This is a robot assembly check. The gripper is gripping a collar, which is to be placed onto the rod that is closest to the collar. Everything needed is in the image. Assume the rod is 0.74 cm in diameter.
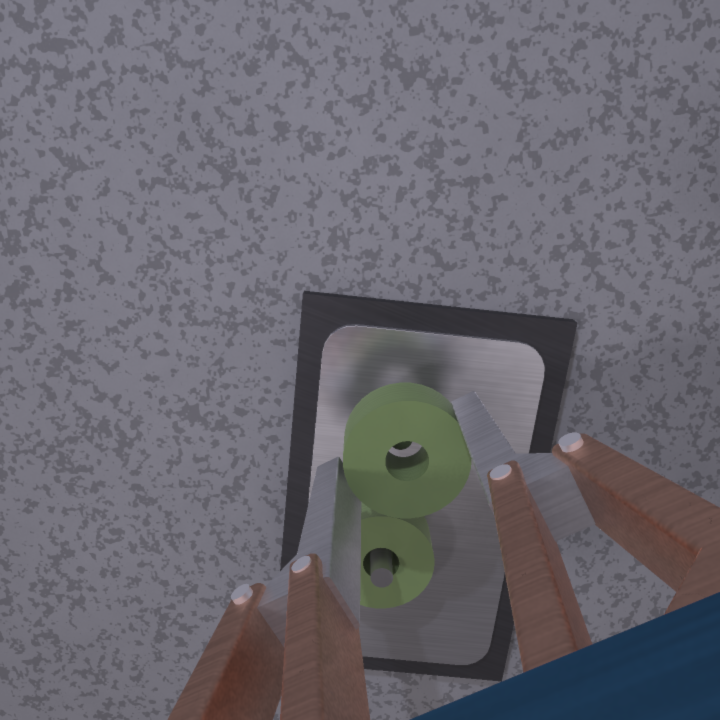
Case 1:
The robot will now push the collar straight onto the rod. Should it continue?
Yes. It's lined up and straight, so slide it straight on.
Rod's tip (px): (400, 438)
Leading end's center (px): (403, 438)
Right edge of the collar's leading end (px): (462, 430)
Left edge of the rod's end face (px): (388, 440)
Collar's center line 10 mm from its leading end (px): (405, 452)
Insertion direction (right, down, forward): [0.01, -0.29, 0.96]
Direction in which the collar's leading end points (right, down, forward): [0.00, -0.29, 0.96]
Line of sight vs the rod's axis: 24°
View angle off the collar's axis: 24°

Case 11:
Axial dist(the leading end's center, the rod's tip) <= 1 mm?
Yes
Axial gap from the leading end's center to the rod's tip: 0.0 cm
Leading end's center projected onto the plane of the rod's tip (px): (403, 438)
